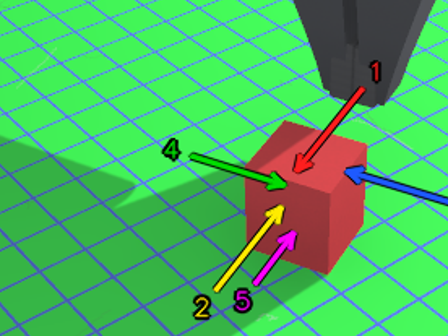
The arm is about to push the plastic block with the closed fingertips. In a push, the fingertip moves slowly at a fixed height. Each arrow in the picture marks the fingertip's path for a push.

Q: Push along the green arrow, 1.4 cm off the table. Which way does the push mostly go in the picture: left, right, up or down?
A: right

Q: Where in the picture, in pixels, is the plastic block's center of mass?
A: (306, 196)

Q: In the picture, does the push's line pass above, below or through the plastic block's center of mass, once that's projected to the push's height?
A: Through it

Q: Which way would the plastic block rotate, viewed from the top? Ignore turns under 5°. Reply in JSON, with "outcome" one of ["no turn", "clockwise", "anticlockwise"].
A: {"outcome": "no turn"}
